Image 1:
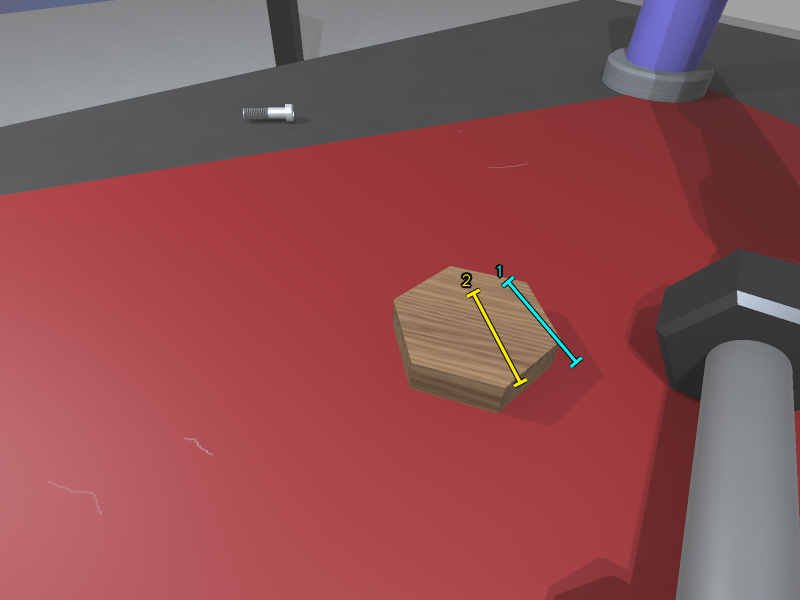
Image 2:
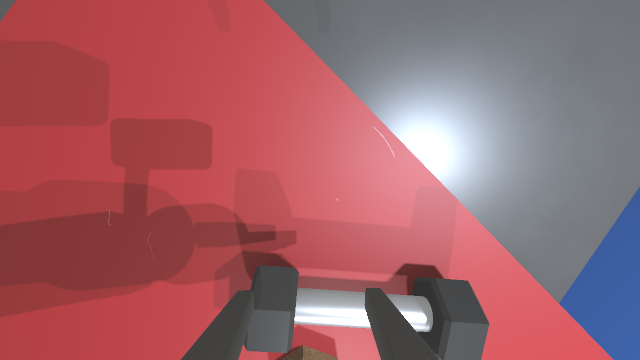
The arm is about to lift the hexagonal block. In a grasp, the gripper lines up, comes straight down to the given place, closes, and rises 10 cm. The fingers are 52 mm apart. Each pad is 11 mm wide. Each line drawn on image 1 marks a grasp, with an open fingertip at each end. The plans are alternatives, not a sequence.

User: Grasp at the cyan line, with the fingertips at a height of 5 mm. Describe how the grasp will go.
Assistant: It slips out as the fingers close.

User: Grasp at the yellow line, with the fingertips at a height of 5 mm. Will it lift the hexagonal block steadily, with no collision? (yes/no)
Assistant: no
